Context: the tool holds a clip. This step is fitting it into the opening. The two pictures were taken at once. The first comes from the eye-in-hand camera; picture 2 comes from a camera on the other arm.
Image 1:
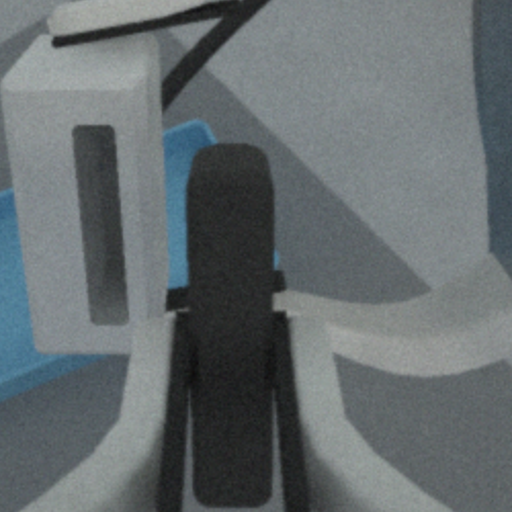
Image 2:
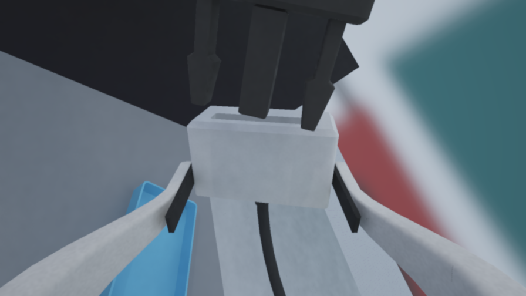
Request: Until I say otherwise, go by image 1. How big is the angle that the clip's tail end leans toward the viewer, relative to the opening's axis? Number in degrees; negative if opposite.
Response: +9.9
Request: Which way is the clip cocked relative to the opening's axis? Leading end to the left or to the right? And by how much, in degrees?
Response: Right, 2.0°
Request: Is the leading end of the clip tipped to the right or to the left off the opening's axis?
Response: Right
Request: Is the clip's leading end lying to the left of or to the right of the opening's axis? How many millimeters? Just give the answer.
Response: Right, 19.1 mm
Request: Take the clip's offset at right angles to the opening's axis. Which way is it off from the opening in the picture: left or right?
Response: Right
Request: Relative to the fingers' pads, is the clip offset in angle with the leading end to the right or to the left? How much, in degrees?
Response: Right, 0.2°
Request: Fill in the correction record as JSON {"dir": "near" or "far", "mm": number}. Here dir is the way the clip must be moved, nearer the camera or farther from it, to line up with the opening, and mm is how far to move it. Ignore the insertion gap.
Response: {"dir": "far", "mm": 4.3}
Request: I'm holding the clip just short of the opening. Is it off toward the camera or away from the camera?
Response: It's off toward the camera.
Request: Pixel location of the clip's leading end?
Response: (231,246)
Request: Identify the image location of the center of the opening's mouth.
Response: (102,231)
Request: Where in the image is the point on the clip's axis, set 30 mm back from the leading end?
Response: (231,321)
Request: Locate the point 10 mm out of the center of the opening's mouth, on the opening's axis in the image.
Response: (93,261)
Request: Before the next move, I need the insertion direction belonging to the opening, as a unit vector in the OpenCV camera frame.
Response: [0.00, -0.46, 0.89]
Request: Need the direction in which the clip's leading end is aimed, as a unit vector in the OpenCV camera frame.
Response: [0.01, -0.30, 0.95]
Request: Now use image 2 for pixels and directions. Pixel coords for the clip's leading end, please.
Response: (253,113)
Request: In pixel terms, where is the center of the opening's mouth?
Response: (262,118)
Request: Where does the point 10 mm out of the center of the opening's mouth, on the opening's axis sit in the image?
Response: (262,87)
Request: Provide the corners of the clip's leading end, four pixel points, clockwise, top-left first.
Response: (190,103), (199,97), (314,123), (314,131)
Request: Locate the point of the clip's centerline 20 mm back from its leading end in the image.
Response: (269,21)
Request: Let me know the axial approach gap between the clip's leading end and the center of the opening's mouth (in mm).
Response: 7.8 mm
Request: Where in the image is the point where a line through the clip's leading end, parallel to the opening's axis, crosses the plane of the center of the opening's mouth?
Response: (253,143)
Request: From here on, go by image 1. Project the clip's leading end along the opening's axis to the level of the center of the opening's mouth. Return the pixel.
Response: (231,223)
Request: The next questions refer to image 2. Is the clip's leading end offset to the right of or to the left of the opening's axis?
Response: Left
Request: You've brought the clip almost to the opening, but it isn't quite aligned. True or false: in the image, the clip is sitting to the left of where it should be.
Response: True
